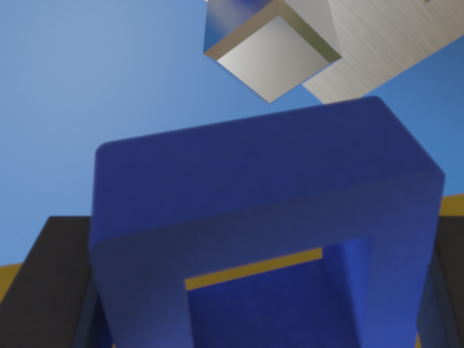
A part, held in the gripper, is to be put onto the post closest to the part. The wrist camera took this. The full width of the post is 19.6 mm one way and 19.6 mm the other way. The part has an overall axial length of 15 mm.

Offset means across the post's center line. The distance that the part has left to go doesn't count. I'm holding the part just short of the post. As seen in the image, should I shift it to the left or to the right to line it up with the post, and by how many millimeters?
To the right, 4.9 mm
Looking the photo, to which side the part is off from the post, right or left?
Left
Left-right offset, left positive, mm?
4.9 mm
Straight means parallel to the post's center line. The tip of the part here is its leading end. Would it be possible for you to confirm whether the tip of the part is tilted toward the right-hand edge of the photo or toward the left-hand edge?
It is tilted toward the left-hand edge.
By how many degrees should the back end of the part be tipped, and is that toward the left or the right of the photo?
12.5°, toward the left.
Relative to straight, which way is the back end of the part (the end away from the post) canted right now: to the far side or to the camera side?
Camera side
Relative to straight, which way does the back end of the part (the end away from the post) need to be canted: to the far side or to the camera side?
Far side
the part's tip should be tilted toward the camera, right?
yes
